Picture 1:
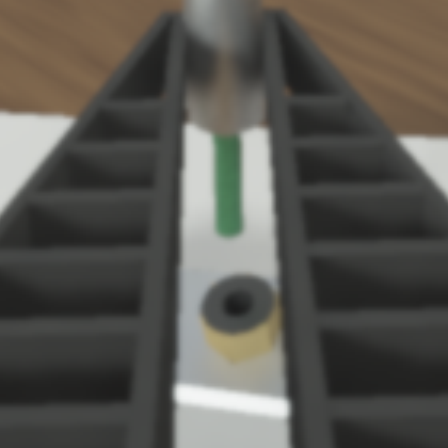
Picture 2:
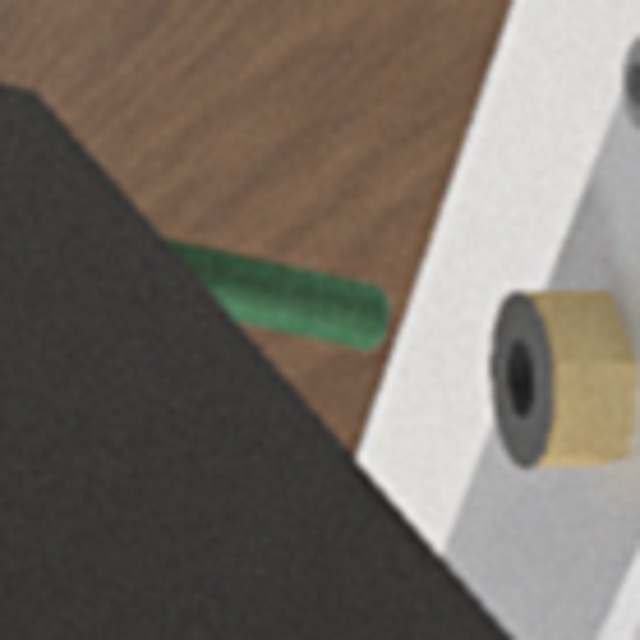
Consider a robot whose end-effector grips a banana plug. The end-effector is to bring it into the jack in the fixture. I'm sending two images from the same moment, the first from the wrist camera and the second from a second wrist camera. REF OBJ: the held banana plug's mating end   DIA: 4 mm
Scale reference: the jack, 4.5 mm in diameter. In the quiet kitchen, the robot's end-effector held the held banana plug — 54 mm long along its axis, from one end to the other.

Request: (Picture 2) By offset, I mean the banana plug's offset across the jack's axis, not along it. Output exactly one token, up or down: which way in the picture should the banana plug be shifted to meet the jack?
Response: down

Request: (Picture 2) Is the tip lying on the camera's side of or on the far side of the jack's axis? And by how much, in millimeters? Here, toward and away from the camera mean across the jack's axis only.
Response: far side, 4.9 mm

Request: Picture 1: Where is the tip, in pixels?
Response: (229, 232)

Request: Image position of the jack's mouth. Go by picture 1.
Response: (238, 303)

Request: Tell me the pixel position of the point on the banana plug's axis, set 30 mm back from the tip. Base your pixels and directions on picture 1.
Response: (224, 31)

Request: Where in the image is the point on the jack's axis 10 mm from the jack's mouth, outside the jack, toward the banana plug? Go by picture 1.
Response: (224, 246)

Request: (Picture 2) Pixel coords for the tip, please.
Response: (382, 319)

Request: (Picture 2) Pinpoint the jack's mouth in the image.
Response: (521, 378)

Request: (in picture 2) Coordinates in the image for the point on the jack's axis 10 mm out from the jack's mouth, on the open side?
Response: (355, 376)

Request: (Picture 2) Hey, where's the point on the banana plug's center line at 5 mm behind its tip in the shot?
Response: (302, 302)

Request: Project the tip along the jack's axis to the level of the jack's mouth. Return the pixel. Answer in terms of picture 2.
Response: (488, 321)

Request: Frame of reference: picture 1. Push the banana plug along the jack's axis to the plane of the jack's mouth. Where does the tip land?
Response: (238, 269)

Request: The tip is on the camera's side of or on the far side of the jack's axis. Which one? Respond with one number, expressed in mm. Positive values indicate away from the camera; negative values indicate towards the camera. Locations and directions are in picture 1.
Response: 5.8

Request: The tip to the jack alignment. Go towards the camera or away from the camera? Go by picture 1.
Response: towards
